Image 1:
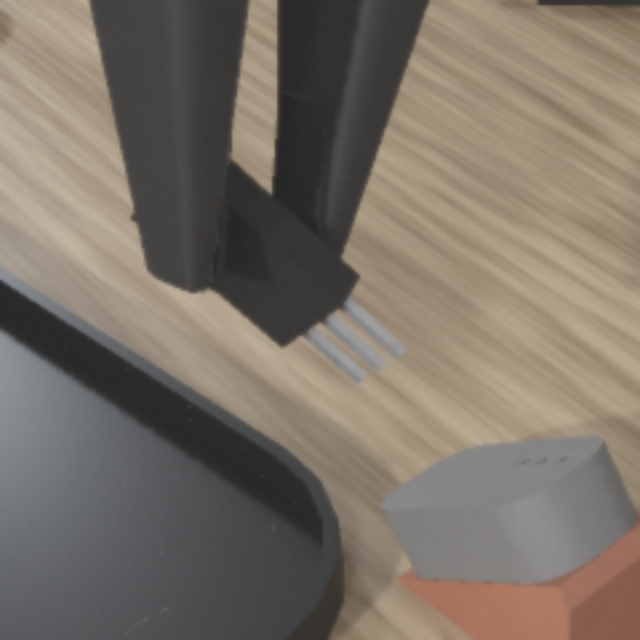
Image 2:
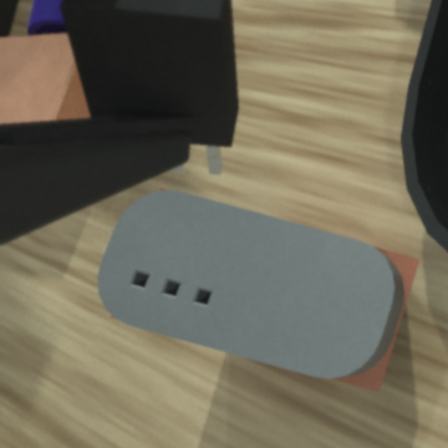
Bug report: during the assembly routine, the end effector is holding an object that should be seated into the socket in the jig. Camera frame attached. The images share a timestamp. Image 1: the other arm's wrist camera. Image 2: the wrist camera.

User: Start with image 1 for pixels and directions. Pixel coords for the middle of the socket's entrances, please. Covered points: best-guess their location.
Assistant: (544, 459)
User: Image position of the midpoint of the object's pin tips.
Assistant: (381, 366)
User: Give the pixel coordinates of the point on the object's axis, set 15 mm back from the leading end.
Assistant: (301, 296)
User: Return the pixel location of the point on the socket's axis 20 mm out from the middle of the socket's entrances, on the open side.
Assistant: (487, 339)
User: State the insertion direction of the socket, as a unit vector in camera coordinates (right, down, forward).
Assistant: [0.43, 0.83, 0.35]
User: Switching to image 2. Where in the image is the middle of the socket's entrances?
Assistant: (171, 288)
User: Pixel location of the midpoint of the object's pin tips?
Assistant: (177, 167)
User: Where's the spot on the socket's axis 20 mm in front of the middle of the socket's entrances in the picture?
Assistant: (122, 278)
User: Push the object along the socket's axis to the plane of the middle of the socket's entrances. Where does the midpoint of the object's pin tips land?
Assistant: (227, 194)
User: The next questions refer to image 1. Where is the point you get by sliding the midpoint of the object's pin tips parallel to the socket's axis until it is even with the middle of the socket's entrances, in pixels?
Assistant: (455, 513)
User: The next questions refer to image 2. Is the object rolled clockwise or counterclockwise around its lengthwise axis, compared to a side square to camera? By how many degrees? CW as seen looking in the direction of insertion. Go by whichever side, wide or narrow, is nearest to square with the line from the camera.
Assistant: 18 degrees clockwise
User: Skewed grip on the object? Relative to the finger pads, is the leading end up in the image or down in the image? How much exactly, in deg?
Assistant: 36 degrees down
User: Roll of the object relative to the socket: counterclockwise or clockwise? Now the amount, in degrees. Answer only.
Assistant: 14 degrees counterclockwise
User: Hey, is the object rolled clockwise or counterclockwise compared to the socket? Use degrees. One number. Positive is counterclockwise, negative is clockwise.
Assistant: +14
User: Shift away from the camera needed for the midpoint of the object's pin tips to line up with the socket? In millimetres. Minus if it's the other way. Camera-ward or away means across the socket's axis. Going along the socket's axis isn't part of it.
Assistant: +1.9
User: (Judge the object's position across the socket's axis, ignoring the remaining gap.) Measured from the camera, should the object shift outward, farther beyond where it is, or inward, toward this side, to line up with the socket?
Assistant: Outward
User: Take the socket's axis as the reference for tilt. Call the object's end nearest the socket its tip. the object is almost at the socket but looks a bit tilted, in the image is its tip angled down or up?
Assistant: its tip is angled down.
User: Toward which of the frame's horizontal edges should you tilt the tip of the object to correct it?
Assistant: Toward the top edge
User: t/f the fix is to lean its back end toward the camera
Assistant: false
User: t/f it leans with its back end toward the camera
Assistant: true
